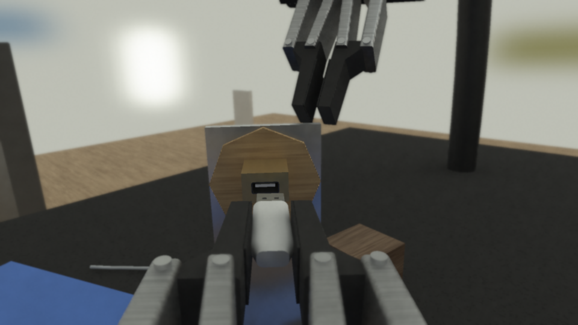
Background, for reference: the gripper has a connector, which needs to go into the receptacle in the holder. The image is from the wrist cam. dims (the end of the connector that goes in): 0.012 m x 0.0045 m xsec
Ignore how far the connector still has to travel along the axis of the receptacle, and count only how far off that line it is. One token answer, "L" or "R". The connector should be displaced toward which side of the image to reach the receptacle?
L
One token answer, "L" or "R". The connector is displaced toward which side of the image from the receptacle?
R
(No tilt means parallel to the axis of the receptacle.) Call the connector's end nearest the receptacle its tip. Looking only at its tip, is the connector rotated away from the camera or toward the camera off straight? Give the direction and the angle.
Toward the camera, 2°
